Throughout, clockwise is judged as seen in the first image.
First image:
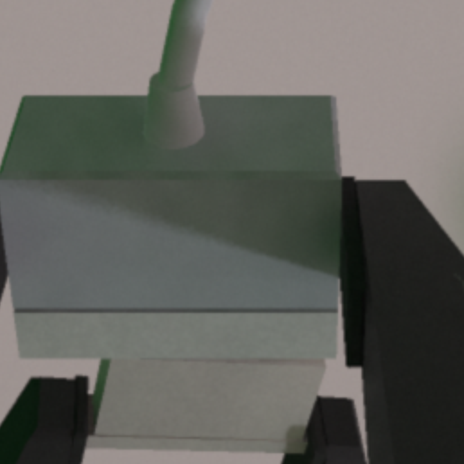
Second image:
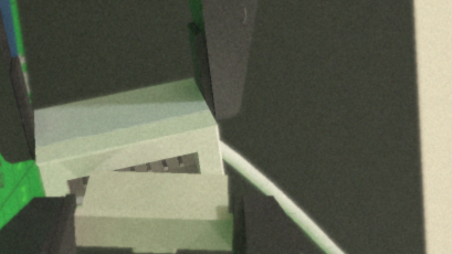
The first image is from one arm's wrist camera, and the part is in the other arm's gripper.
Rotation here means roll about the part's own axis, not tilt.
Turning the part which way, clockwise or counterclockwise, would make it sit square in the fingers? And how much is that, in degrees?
clockwise, 2°

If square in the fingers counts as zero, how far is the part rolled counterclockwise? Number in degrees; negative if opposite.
2
